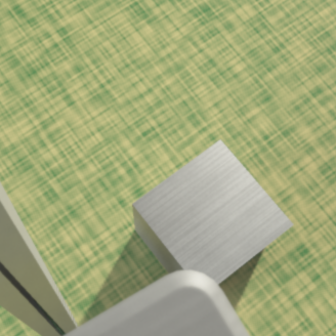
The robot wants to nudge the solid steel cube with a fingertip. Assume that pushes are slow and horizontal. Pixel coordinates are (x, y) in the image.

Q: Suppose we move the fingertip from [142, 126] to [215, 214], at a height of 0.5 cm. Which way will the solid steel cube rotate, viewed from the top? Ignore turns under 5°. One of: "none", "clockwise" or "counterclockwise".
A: clockwise
